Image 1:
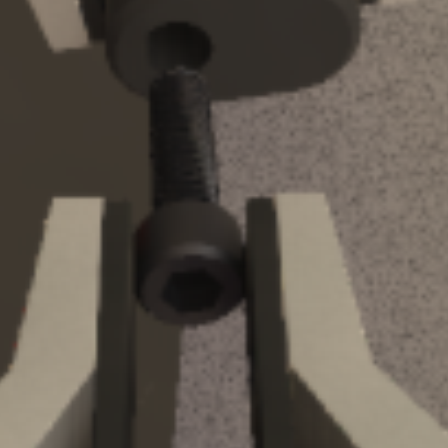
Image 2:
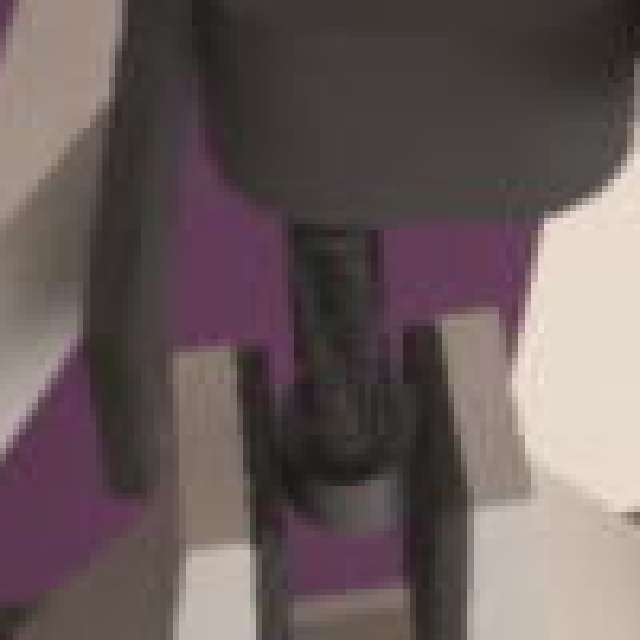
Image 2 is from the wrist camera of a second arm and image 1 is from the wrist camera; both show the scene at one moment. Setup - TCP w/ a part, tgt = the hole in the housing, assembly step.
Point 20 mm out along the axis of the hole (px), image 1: (181, 197)
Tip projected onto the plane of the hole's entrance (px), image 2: (327, 135)
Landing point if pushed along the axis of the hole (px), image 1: (177, 50)
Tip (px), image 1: (179, 90)

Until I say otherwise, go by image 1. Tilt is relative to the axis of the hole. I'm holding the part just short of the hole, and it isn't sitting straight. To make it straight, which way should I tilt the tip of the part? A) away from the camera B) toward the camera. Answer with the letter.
B

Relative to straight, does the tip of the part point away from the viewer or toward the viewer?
away
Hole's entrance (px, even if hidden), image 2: (326, 137)
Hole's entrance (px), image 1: (177, 49)
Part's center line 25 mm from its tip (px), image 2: (352, 470)

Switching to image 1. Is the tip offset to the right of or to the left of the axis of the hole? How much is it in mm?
0.0 mm
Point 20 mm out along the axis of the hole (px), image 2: (336, 353)
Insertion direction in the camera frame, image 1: [-0.03, -0.55, 0.83]
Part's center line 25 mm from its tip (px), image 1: (191, 287)
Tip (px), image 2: (330, 203)
